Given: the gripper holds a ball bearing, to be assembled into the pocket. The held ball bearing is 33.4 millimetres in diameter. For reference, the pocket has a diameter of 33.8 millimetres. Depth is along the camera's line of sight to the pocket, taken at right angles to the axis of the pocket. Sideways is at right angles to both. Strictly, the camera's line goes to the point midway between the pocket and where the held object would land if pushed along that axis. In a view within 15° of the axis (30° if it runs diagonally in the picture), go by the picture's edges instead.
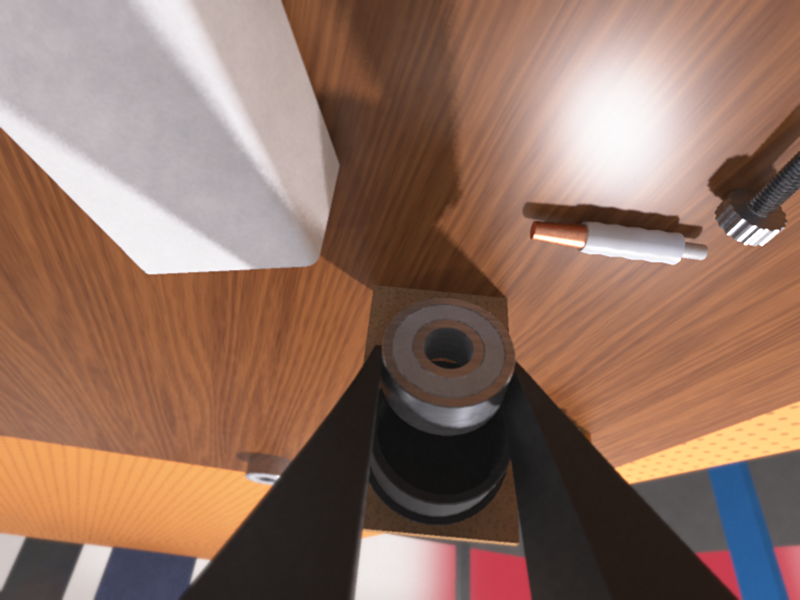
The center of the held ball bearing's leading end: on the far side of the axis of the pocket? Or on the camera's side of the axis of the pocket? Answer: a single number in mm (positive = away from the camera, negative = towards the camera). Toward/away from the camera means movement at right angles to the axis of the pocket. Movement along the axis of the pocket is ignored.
12.2
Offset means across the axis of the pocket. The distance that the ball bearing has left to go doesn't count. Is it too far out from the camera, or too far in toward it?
Too far out from the camera, 12.2 mm.
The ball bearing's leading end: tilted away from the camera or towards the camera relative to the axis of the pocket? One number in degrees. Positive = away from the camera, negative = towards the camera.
-6
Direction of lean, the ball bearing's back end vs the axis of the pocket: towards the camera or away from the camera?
away
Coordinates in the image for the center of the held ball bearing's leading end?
(442, 377)
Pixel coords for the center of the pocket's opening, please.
(441, 426)
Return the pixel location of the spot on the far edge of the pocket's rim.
(460, 371)
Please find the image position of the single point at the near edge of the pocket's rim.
(420, 489)
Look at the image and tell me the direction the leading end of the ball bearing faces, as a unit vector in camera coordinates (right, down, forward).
[-0.04, 0.65, 0.76]
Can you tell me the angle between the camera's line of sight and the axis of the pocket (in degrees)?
21°
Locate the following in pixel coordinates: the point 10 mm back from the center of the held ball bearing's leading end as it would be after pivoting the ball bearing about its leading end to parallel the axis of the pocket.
(448, 361)
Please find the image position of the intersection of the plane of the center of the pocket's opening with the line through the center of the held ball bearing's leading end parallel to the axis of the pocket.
(441, 381)
